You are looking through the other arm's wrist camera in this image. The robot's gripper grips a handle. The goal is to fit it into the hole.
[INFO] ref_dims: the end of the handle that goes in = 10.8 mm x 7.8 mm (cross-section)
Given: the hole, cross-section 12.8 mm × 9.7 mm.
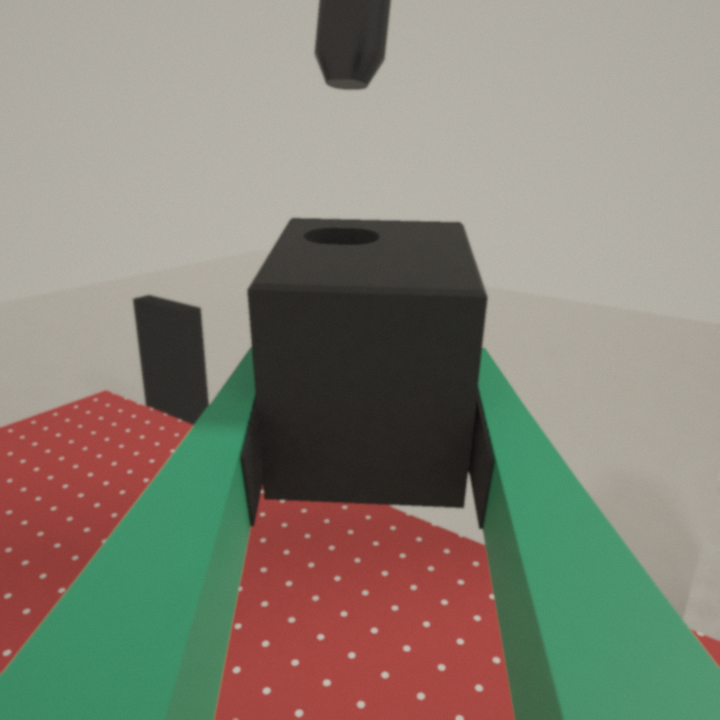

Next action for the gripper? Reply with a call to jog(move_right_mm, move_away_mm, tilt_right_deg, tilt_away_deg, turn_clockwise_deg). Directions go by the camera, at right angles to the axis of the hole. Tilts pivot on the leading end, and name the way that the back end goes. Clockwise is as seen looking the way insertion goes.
jog(-0.8, 0.0, -6, -20, -19)
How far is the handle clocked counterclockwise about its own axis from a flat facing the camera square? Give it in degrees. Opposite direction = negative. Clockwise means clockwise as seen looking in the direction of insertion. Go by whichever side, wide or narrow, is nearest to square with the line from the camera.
-24
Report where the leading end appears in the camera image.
(346, 84)
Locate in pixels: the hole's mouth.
(341, 236)
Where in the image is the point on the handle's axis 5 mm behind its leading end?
(350, 49)
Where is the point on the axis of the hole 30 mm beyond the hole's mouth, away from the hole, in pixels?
(340, 32)
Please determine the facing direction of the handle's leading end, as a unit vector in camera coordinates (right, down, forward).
[-0.11, 0.99, 0.12]
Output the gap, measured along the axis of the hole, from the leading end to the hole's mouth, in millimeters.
23.1 mm
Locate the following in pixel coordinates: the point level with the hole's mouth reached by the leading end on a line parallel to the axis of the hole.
(346, 236)
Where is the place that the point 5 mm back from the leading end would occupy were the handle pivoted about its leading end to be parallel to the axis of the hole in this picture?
(346, 47)
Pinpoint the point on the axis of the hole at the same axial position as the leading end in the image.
(341, 84)
